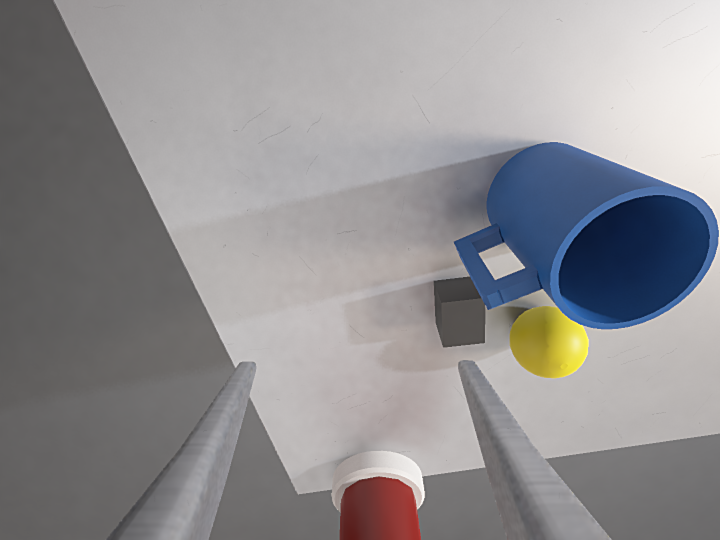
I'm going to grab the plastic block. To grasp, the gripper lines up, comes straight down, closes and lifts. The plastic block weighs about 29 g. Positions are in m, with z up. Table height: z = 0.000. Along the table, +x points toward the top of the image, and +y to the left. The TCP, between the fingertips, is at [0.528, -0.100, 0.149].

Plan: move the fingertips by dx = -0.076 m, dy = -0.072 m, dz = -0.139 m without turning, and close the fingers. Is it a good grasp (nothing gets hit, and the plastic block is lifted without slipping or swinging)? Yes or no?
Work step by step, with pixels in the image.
Open fingertips: [413, 312] and [500, 312]
Their height above the table: 0.011 m
Way in: clear.
The fingers overlap it by 0.018 m from their tips.
Width at the pads: 0.029 m
Once gripped, the pads press on it about 5° from head-on.
Weight: about 29 g
Center of mass: [458, 311], 0.004 m horizontally from the middle of where it's gripped
The pads can hold that.
Answer: Yes

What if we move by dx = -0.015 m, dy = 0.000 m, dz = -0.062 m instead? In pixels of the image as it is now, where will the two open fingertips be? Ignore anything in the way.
[290, 299] and [423, 299]

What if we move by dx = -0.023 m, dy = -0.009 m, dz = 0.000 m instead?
[292, 417] and [477, 416]
